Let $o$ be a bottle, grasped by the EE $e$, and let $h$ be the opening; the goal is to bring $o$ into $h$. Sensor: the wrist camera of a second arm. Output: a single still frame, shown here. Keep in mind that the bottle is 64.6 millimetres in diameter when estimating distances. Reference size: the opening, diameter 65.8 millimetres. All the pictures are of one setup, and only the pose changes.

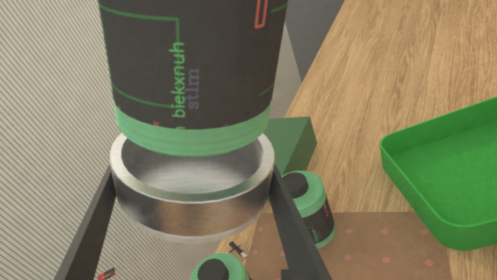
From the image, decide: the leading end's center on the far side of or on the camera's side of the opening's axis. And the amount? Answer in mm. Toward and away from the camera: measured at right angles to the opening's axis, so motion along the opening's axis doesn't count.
0 mm

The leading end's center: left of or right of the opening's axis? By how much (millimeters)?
0 mm
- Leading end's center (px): (192, 117)
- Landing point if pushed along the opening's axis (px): (192, 147)

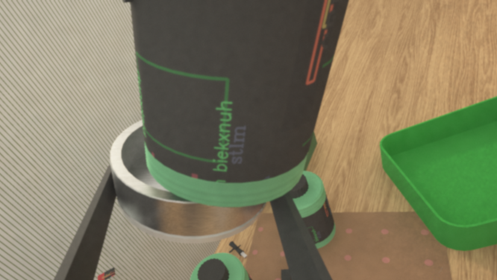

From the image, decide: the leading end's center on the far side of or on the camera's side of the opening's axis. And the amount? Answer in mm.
14 mm to the camera's side

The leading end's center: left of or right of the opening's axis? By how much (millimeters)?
14 mm right
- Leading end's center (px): (223, 157)
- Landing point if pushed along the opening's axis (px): (222, 165)

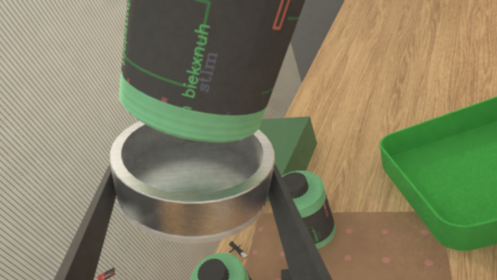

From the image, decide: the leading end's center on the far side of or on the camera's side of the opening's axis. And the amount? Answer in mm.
8 mm to the far side

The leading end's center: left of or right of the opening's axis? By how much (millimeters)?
1 mm left
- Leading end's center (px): (190, 108)
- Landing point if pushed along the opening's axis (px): (190, 137)

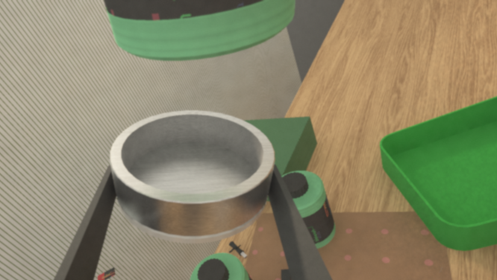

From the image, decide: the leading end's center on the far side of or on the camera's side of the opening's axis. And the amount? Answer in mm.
1 mm to the far side

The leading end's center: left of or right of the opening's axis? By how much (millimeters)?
4 mm right
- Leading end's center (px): (202, 26)
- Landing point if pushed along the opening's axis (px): (199, 145)

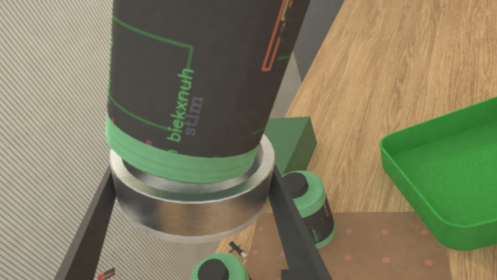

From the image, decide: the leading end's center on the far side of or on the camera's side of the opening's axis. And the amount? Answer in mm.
6 mm to the camera's side

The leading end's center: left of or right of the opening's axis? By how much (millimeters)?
5 mm left
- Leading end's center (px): (180, 142)
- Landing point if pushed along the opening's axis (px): (181, 155)

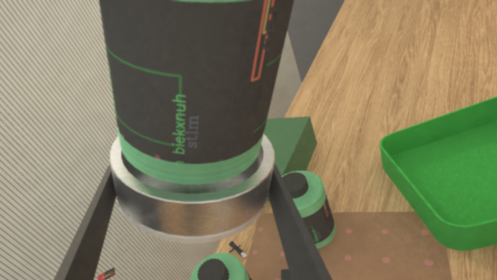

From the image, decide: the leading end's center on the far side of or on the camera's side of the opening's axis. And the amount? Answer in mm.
2 mm to the far side

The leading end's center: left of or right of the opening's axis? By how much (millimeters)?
1 mm left
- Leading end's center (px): (190, 138)
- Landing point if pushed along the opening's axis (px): (190, 144)

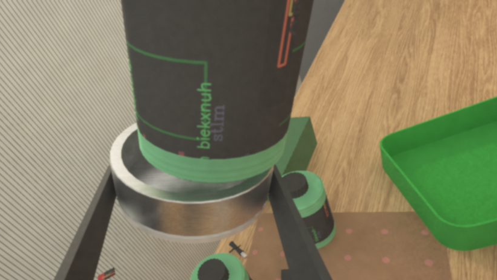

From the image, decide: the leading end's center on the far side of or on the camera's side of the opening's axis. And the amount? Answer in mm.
1 mm to the camera's side

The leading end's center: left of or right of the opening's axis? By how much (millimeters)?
9 mm right
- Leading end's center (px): (210, 140)
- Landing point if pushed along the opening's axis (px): (210, 148)

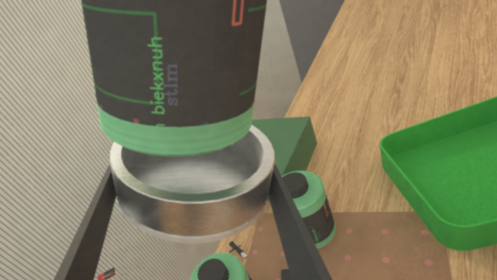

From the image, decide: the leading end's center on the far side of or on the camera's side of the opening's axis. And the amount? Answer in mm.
1 mm to the camera's side

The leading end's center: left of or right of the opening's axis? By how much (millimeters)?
7 mm left
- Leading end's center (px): (176, 121)
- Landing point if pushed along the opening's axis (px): (177, 148)
